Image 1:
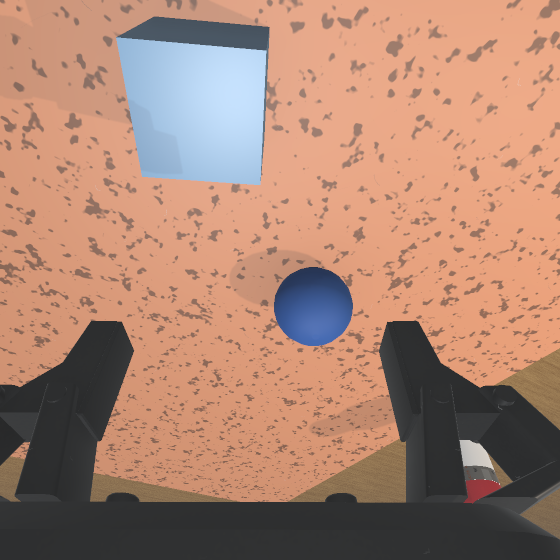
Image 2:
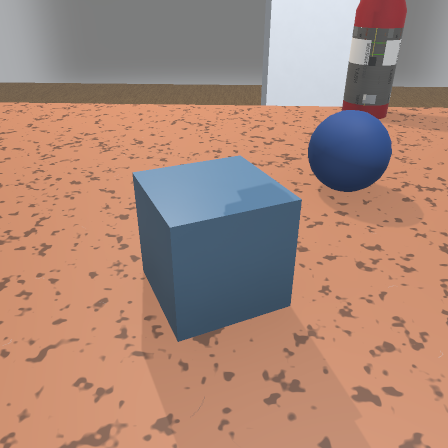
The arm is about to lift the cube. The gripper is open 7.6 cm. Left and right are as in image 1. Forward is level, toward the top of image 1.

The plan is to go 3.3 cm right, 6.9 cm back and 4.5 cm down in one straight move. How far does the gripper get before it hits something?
All the way
